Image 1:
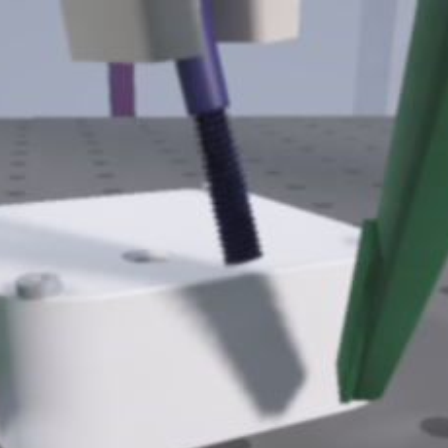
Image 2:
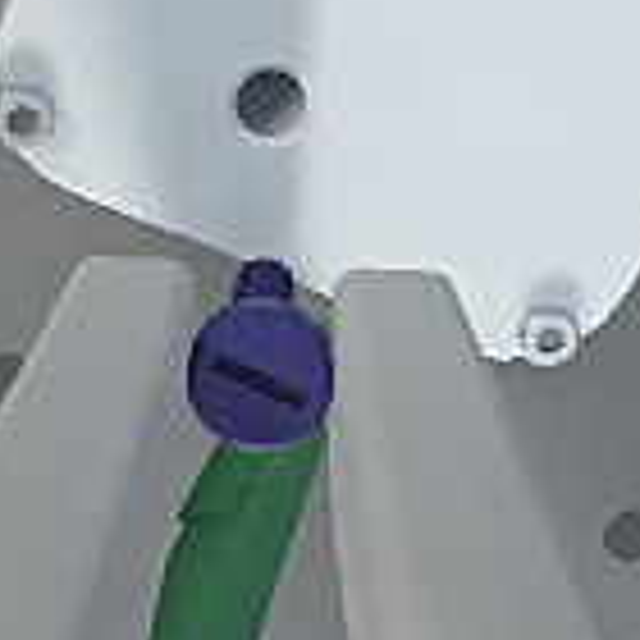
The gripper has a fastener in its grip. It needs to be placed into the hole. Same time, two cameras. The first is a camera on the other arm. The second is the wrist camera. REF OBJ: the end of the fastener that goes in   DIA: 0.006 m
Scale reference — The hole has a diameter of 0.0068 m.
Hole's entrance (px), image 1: (149,256)
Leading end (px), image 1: (244,260)
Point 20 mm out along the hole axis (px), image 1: (144,114)
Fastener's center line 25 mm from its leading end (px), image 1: (199,68)
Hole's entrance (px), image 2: (271,106)
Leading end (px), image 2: (264,285)
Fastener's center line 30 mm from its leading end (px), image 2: (261,356)
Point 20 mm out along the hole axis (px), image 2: (288,187)
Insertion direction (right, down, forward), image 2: [-0.07, -0.42, 0.90]
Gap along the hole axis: 2 mm
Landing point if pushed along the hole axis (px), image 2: (263,275)
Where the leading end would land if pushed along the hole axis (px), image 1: (243,276)

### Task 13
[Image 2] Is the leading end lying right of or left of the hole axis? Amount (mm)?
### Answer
Left, 4 mm

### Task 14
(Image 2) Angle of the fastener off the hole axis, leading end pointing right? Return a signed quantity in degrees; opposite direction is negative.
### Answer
2

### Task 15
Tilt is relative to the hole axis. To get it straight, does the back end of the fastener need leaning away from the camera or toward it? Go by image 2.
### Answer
Away from the camera

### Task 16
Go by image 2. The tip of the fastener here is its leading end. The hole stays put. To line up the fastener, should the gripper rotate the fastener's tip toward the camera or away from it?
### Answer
Rotate the tip 15° toward the camera.

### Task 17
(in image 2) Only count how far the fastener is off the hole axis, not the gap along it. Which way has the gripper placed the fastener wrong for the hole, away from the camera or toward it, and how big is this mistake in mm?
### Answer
Away from the camera, 17 mm.

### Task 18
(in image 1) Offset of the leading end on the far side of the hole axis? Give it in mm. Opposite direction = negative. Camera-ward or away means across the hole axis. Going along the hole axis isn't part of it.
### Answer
-11
